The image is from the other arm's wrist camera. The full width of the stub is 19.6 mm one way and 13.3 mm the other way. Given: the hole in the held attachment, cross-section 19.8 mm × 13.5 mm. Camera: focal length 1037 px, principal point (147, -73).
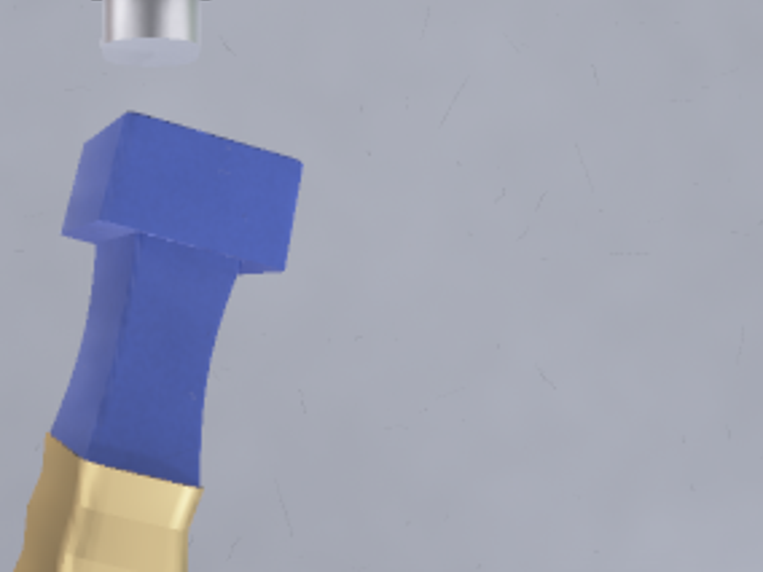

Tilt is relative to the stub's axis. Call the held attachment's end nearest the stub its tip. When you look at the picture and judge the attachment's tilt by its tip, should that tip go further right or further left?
The tip should go further left.

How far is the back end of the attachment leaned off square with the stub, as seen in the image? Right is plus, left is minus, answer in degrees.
-13°

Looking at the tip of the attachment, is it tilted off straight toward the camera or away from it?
Away

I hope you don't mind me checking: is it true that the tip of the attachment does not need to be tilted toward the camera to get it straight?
No

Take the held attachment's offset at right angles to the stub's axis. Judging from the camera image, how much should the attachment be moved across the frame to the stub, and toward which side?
4.6 mm toward the left

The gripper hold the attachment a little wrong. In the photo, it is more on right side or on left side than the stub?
Right side

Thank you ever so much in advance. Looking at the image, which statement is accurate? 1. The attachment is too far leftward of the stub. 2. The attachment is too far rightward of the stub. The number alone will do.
2
